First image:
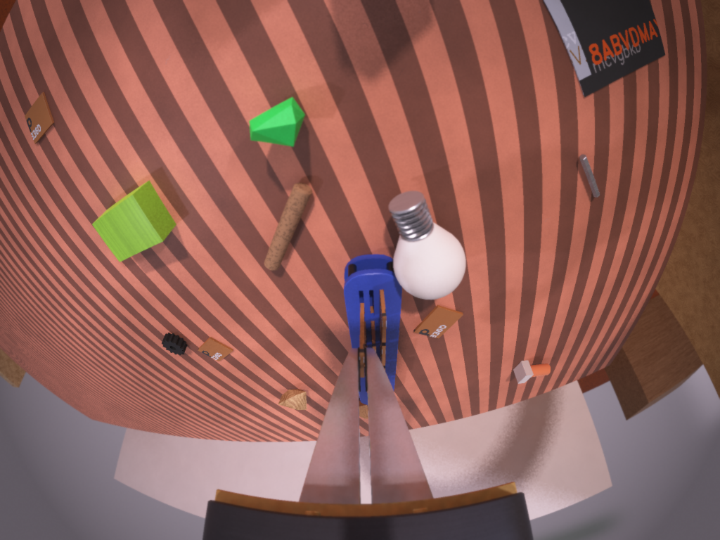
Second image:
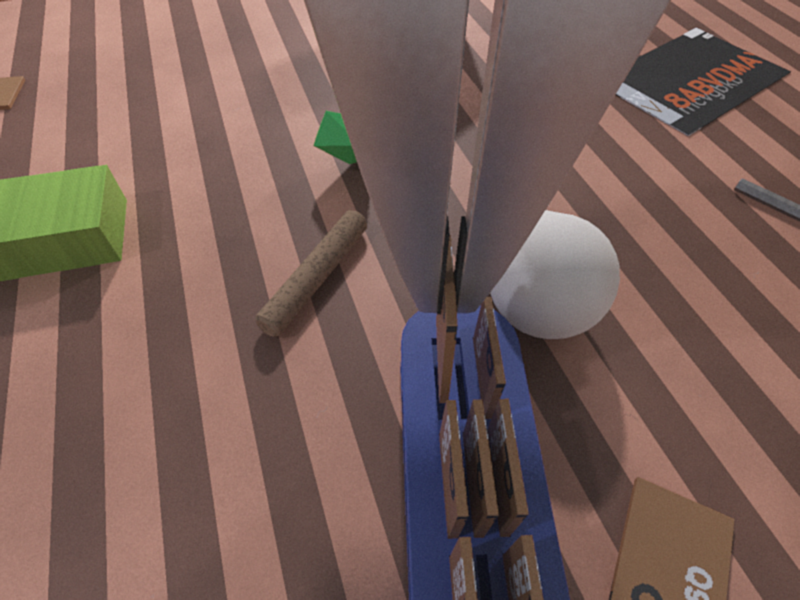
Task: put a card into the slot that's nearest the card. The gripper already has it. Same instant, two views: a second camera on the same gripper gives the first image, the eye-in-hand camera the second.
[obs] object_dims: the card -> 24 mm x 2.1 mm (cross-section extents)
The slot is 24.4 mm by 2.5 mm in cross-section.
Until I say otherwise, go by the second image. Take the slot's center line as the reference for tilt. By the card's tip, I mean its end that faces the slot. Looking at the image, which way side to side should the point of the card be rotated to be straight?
Left
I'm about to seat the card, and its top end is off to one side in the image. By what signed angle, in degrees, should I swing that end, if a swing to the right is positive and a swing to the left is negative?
2°
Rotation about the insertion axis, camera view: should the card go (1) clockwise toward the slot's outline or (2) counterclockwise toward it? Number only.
2
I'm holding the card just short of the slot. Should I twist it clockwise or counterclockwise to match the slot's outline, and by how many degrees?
Counterclockwise, 2 degrees.
